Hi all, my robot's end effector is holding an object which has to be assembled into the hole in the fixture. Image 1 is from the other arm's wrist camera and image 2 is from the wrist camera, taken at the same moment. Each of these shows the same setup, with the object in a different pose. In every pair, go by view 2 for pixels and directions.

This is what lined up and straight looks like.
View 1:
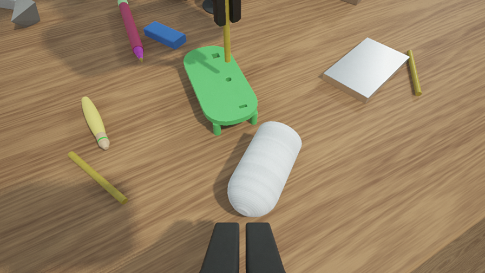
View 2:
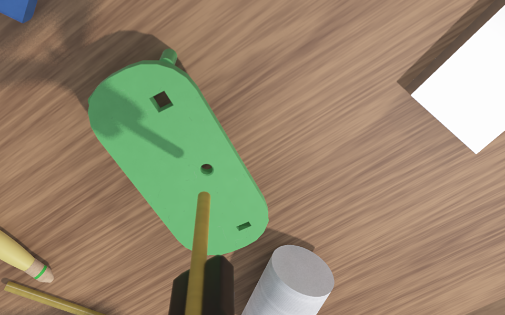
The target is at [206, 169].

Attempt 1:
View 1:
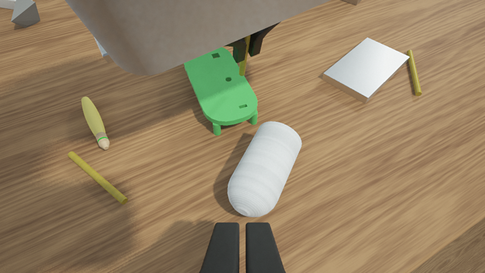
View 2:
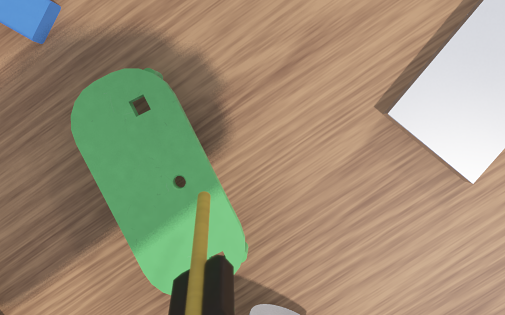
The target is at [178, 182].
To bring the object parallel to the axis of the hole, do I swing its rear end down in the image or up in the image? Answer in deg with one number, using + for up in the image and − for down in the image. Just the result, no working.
26
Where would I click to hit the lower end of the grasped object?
[204, 196]
